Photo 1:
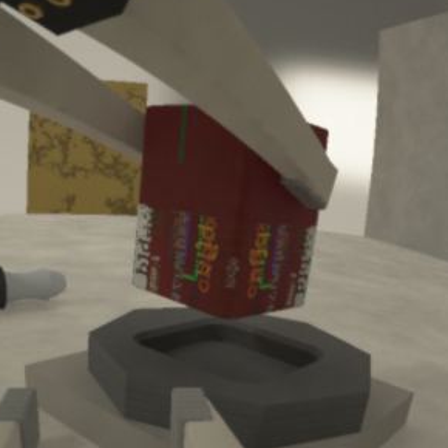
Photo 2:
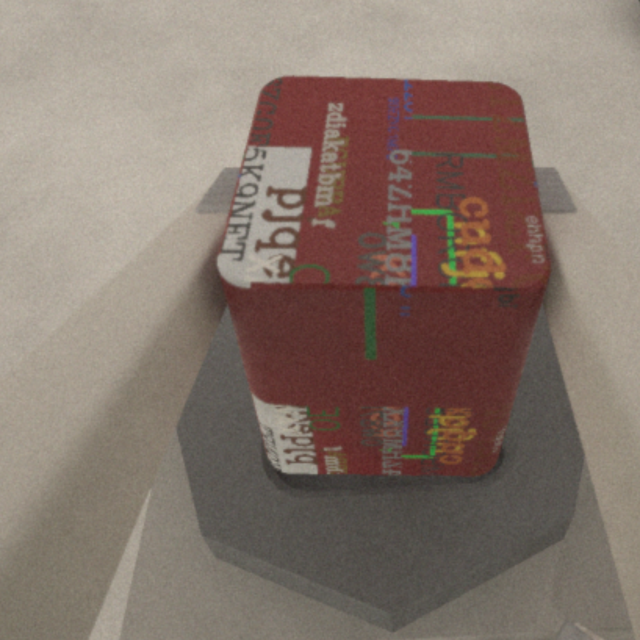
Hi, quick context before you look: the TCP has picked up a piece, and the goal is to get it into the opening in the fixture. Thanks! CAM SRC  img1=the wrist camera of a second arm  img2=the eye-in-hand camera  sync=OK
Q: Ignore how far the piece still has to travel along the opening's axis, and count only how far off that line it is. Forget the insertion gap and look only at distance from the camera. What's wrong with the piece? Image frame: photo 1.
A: Too close to the camera.

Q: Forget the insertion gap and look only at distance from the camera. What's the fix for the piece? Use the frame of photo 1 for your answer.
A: Move it away from the camera.

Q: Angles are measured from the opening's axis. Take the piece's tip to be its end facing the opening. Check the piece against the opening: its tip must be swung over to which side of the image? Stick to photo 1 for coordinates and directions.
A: Right

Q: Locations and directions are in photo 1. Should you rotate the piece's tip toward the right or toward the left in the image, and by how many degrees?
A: Toward the right, 1.6°

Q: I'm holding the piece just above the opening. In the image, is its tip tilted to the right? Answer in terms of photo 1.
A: No

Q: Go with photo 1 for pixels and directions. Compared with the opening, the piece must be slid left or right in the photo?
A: Right
